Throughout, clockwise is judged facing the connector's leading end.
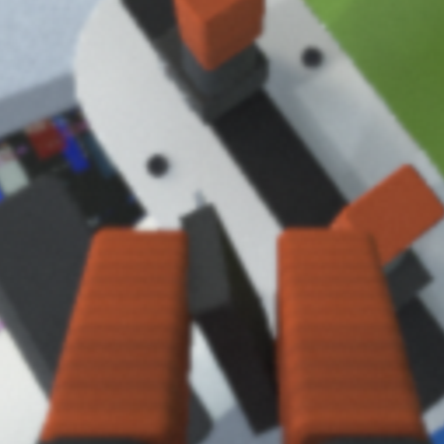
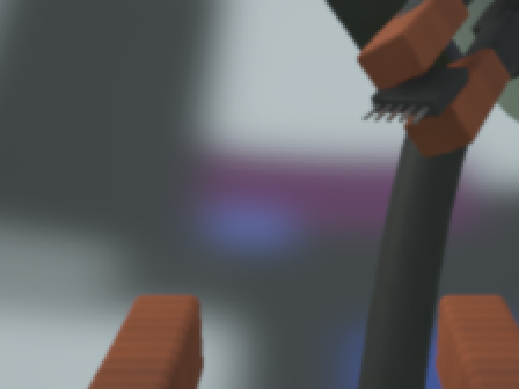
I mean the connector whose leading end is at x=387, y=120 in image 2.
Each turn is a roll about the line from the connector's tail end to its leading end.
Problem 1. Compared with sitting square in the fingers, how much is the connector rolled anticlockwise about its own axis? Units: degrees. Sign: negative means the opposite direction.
-23
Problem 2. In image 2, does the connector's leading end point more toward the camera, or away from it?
toward
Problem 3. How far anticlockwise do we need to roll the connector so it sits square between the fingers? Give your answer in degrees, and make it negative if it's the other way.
23
